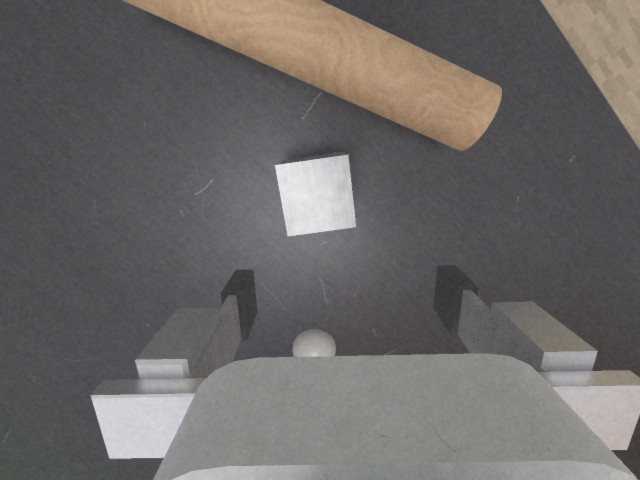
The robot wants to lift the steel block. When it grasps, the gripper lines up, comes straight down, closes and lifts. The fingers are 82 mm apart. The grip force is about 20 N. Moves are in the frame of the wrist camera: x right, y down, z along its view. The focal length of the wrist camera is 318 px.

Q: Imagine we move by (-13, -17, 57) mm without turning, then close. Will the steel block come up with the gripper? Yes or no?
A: No
